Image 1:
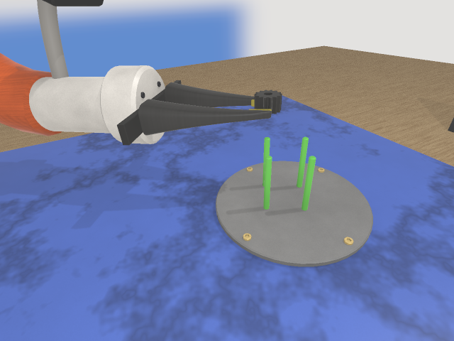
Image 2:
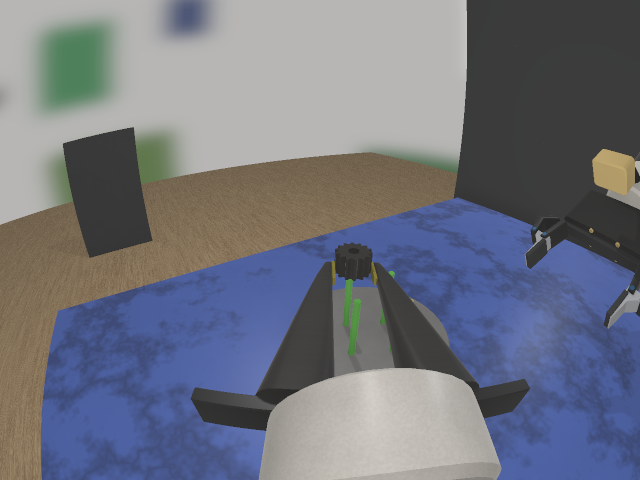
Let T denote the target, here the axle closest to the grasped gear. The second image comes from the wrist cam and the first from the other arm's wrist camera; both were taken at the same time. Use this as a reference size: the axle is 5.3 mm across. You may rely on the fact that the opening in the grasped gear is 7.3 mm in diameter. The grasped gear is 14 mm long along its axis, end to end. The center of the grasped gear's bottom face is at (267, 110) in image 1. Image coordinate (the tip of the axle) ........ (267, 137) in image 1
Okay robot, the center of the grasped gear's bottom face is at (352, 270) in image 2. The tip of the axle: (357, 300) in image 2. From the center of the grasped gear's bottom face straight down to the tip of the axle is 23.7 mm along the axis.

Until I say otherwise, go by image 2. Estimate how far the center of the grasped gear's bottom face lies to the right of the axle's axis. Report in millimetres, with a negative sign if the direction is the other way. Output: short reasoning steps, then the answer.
Lower end at (352, 270), axle at (357, 300)
Gap along the axis ≈ 23.7 mm
Pushed straight on, it lands at (349, 301)
Its miss has a component of 7.6 px left
Scale that way ≈ 1.5 px/mm
Offset = 7.6 / 1.5 = 5.1 mm
Final answer: -5.1
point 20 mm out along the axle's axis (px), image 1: (268, 116)
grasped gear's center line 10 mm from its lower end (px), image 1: (268, 98)
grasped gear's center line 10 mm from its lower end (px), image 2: (353, 256)
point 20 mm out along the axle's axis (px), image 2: (360, 275)
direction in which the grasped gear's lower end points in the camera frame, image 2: [-0.01, 0.90, 0.43]
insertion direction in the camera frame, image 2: [-0.01, 0.90, 0.43]
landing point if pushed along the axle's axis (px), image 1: (266, 135)
